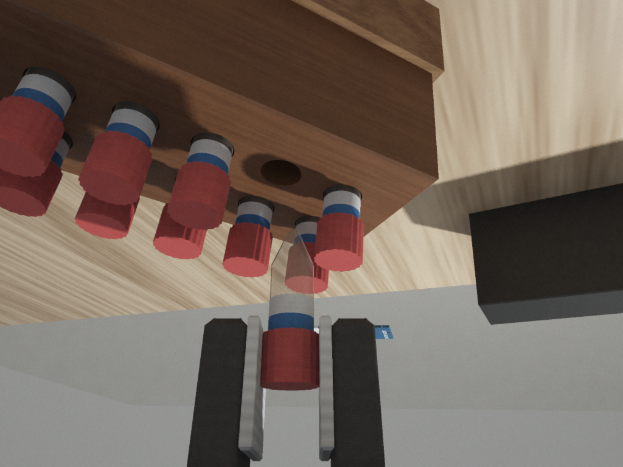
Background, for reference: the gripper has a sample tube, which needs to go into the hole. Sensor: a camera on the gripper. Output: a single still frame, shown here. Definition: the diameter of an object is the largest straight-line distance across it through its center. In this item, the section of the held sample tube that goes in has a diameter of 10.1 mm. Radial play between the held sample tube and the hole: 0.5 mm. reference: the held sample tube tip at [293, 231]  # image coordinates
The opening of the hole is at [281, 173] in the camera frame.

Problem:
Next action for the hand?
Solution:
Swing the sample tube's back end 5° left and 3° closer to the camera, pivoting on its leading end. Shift the sample tube 5.2 mm left and 1.1 mm farther from the camera. Then push it straight in.
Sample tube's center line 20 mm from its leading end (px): [291, 310]
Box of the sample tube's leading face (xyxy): [288, 229, 298, 234]
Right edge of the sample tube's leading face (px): [298, 232]
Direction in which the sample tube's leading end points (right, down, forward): [0.00, -0.89, 0.45]
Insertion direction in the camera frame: [0.09, -0.86, 0.51]
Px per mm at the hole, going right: 3.8
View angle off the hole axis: 53°
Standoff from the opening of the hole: 18.0 mm
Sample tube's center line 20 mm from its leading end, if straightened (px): [283, 308]
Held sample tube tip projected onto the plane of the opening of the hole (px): [300, 173]
